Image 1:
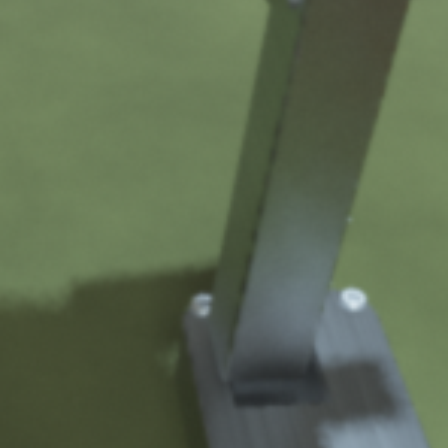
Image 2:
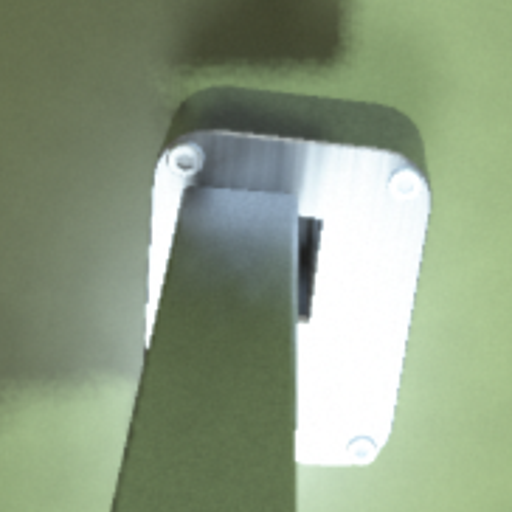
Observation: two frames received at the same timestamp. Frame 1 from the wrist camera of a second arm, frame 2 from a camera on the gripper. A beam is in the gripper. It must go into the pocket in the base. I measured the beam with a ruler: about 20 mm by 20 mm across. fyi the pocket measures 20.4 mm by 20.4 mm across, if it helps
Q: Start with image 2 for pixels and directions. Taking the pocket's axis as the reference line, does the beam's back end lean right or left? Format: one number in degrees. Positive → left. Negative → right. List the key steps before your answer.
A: Leading end at (237, 240)
50 mm back along its center line: (217, 425)
If it were straight, that would be at (203, 424)
The difference has a component of 14.2 px right
At about 7.59 px/mm, that's 14.2 / 7.59 = 1.9 mm
Its back end leans asin(1.9 / 50) = 2° that way, so its leading end points left
Answer: -2
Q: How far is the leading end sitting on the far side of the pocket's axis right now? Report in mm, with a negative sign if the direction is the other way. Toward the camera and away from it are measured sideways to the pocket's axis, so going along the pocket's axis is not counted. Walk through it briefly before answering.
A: Image 2: leading end at (237, 240), pocket at (254, 266)
Image 1: leading end at (255, 348), pocket at (273, 367)
Let g be the gap along the axis, d the offset away from image 2's camera, and s the offset to the right in image 2
s ≈ -3.8 mm
In image 2 it looks -4.1 mm out along the axis: 0.51 g + 0.86 d + 0.02 s = -4.1
In image 1 it looks 3.5 mm out along the axis: 0.69 g - 0.69 d + 0.21 s = 3.5
Solving: g = 1.0 mm, d = -5.3 mm
Answer: -5.3
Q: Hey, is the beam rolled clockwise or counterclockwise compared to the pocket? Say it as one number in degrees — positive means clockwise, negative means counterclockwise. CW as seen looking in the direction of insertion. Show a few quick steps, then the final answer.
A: Across its leading end, its midline runs from (179, 236) to (294, 244)
Matched to the pocket, that would run from (179, 235) to (294, 245)
So it's rolled about 1° counterclockwise
Answer: -1
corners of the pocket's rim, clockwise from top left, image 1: (222, 337), (306, 334), (327, 399), (238, 404)
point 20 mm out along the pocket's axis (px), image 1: (286, 305)
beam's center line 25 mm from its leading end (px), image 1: (273, 269)
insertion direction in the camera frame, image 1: [-0.07, 0.78, 0.62]
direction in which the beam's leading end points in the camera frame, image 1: [-0.11, 0.78, 0.62]
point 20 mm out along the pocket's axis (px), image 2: (245, 329)
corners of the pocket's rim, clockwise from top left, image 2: (200, 210), (317, 222), (305, 319), (193, 309)
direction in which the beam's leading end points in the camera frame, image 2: [-0.09, -0.45, 0.89]
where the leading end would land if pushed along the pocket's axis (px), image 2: (237, 237)
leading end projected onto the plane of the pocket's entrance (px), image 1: (254, 350)
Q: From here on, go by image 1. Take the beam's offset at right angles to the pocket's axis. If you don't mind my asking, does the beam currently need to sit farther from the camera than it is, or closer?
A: closer
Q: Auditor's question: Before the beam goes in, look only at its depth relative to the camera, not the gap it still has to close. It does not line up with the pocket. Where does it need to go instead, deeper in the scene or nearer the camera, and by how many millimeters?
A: Nearer the camera, 4.1 mm
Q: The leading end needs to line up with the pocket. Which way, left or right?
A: right
